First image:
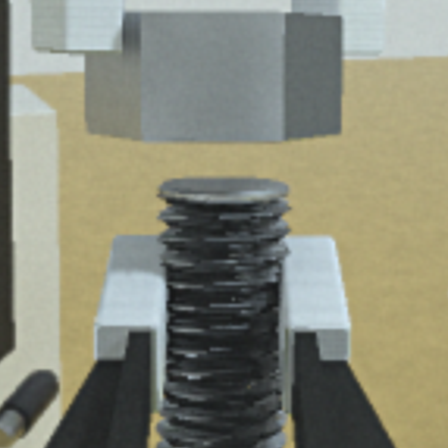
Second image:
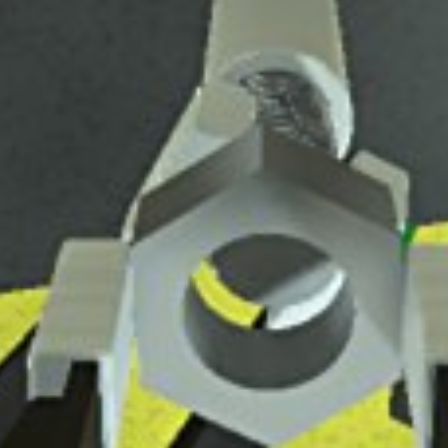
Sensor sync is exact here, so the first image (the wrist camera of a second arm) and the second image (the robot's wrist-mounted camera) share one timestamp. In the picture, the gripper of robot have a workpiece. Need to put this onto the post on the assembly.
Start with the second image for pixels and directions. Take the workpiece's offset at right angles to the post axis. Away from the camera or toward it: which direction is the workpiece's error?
Toward the camera.
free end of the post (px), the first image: (224, 183)
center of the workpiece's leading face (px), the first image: (213, 134)
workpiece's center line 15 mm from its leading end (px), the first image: (214, 29)
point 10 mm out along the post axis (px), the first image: (225, 114)
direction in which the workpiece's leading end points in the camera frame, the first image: [-0.01, 0.99, 0.13]
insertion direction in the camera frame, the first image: [-0.01, 0.99, 0.15]
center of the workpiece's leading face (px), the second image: (268, 257)
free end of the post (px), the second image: (276, 245)
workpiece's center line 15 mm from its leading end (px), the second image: (268, 306)
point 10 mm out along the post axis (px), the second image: (276, 276)
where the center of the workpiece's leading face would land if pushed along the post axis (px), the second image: (268, 235)
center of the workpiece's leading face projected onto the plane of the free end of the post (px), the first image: (213, 182)
